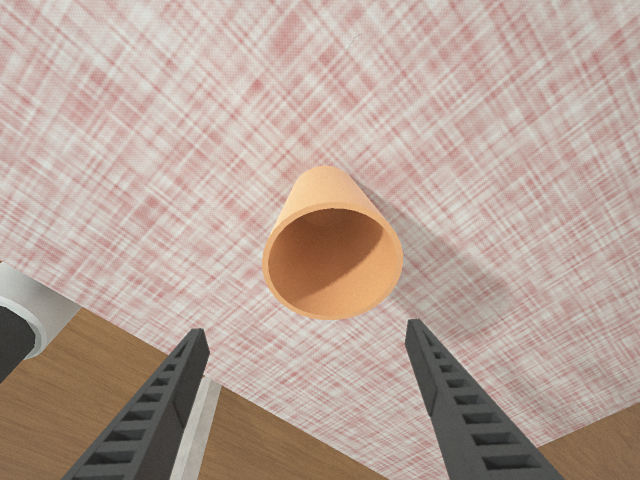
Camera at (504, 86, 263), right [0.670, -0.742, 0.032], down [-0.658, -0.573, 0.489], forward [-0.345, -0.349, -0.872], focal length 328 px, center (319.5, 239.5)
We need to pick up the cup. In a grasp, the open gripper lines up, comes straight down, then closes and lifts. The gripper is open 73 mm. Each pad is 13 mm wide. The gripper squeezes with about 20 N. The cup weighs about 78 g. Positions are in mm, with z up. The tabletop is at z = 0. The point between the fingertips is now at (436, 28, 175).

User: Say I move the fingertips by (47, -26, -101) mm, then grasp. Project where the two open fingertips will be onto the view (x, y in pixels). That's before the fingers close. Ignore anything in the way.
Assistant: (330, 192) and (448, 188)

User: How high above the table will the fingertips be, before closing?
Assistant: 74 mm

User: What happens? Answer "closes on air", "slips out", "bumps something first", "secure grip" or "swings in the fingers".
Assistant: bumps something first

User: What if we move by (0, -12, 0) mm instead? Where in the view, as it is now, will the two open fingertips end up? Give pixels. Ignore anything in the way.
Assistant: (234, 355) and (426, 346)

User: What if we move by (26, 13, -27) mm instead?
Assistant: (232, 236) and (415, 229)

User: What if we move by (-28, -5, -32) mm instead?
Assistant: (201, 327) and (351, 320)

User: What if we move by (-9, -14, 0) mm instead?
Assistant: (225, 370) and (411, 362)
